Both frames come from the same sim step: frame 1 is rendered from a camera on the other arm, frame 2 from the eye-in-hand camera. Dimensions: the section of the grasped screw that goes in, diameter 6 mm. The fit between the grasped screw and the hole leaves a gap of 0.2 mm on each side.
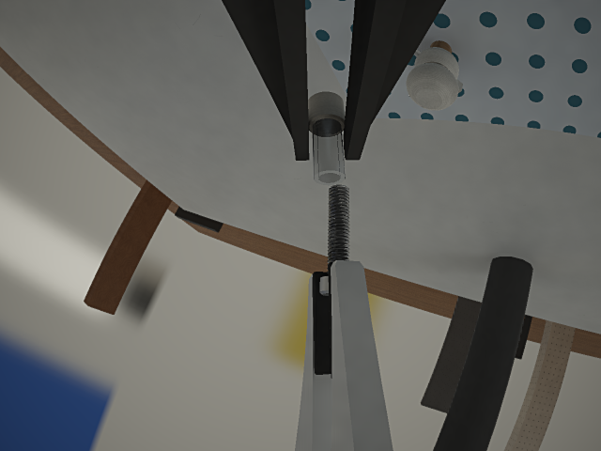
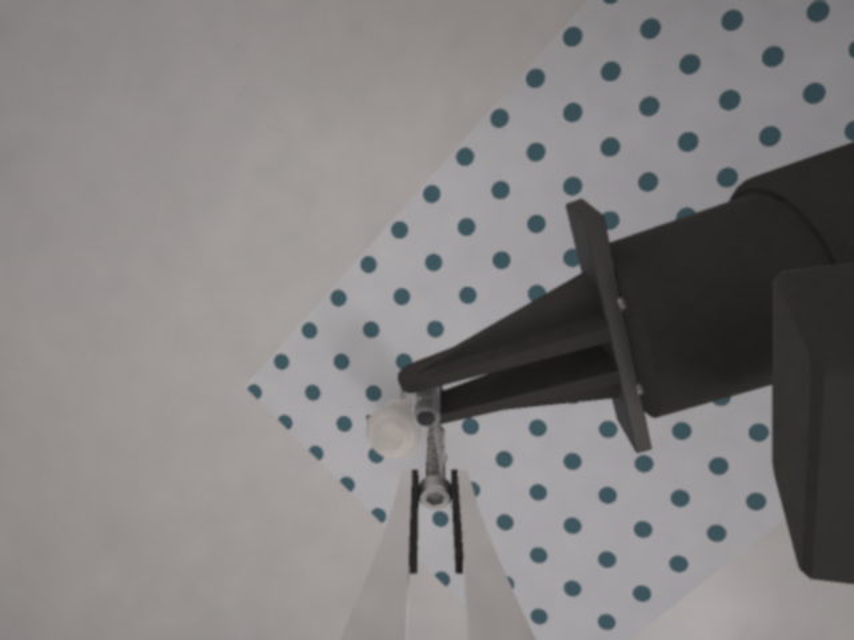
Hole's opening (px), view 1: x=329, y=178
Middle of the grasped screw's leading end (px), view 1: x=338, y=188
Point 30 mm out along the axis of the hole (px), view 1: x=333, y=279
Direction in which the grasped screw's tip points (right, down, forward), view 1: [0.05, -0.94, 0.34]
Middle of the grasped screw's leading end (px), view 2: x=436, y=431
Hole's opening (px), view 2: x=426, y=418
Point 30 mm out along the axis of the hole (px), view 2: x=424, y=486
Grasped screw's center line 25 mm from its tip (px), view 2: x=435, y=486
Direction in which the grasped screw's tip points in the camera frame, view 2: [0.04, -0.43, 0.90]
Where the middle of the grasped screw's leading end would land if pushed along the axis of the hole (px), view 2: x=436, y=421
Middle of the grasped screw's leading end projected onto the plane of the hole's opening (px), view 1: x=337, y=173
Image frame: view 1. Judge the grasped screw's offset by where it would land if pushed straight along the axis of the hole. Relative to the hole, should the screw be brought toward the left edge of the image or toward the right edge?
It should be brought toward the left edge.
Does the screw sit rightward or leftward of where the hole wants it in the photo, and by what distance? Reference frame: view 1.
Rightward, 2.5 mm
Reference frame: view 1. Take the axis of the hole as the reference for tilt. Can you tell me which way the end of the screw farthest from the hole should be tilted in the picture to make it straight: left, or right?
Right
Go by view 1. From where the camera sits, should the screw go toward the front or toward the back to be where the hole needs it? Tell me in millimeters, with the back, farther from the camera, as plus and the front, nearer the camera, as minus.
+2.7 mm
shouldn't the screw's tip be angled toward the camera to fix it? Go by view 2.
yes
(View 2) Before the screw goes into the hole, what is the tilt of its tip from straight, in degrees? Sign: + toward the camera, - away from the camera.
-2°
